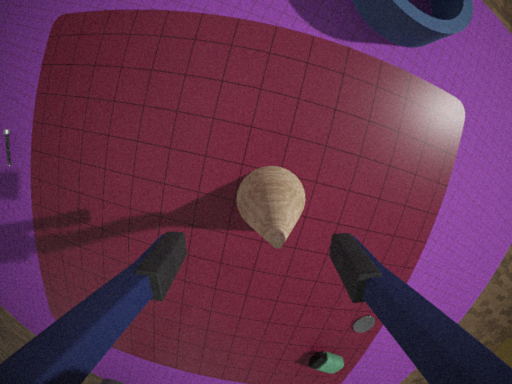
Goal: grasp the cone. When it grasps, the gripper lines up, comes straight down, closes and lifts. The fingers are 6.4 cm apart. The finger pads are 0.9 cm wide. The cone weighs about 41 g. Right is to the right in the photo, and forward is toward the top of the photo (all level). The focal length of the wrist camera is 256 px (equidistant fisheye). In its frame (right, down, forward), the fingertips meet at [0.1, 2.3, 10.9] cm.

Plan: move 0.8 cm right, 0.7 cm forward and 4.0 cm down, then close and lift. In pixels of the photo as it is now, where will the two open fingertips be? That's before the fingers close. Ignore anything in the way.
[217, 202] and [327, 203]

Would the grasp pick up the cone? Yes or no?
No

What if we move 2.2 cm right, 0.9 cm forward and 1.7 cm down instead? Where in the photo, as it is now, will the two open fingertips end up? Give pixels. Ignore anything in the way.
[238, 212] and [364, 212]

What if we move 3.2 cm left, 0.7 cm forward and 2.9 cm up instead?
[87, 256] and [257, 269]

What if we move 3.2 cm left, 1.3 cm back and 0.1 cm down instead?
[130, 262] and [258, 270]

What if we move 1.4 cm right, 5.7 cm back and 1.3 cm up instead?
[222, 354] and [345, 350]
